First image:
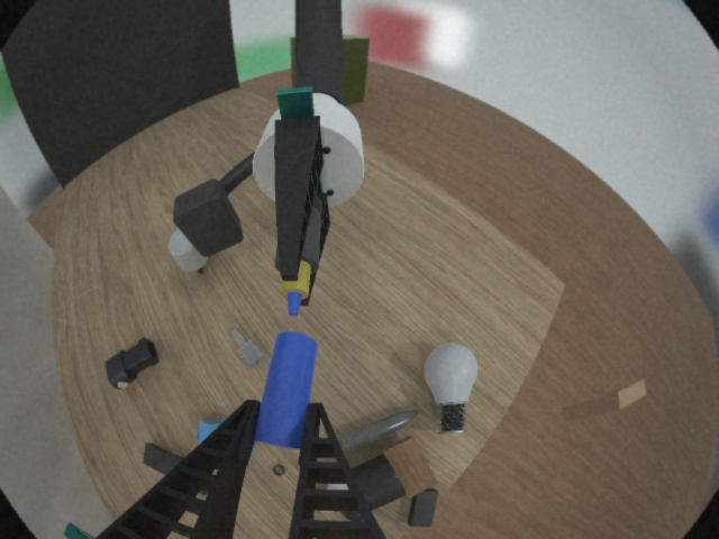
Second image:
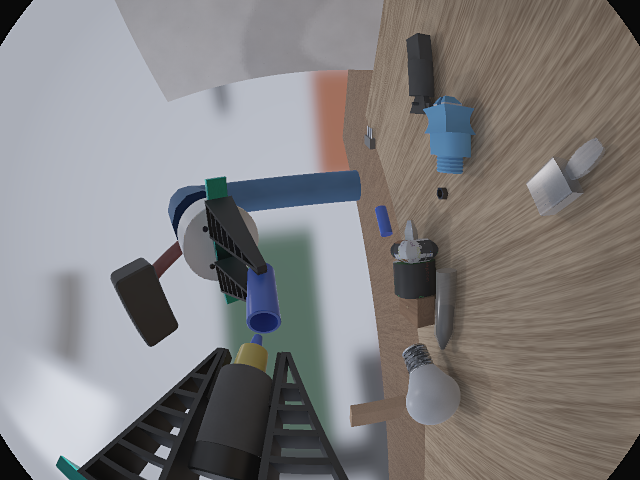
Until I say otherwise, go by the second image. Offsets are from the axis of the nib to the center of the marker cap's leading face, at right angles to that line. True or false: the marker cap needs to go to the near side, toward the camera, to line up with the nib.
True

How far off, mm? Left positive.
-0.8 mm

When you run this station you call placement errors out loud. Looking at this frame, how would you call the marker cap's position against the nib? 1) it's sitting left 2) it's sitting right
2

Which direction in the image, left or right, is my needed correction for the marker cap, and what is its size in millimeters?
Left, 0.8 mm

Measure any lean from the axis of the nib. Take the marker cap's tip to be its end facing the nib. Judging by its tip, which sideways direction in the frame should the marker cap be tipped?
Left

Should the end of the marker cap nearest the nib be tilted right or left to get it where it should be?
left
